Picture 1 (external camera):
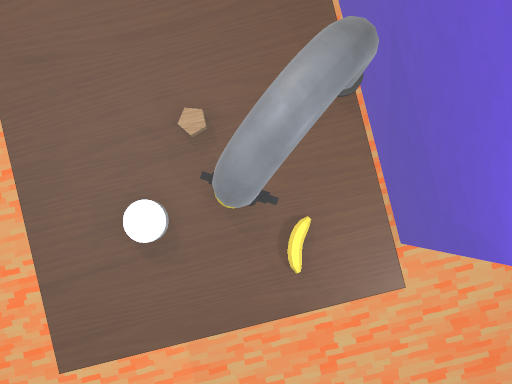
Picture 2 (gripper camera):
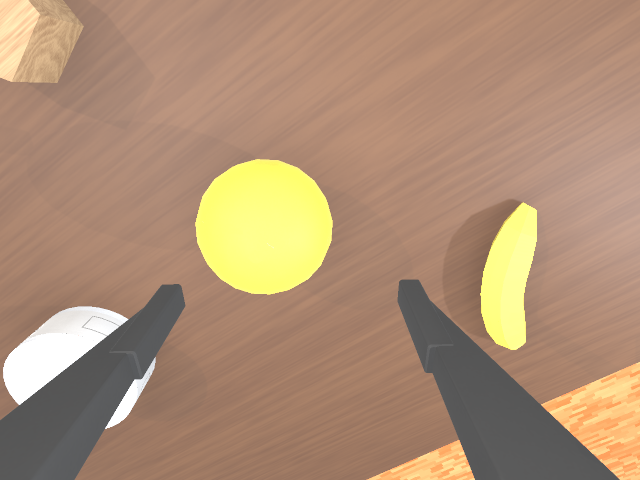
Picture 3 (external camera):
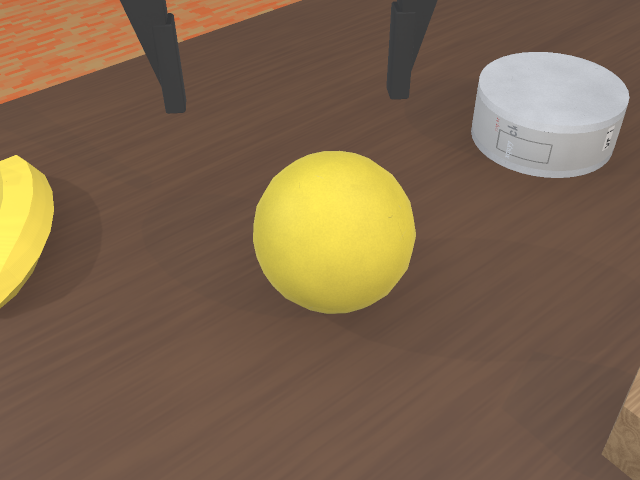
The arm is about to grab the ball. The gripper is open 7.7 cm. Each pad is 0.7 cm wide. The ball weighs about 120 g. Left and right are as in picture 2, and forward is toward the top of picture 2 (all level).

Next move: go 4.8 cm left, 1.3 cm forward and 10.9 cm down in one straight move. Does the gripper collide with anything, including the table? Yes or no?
Yes
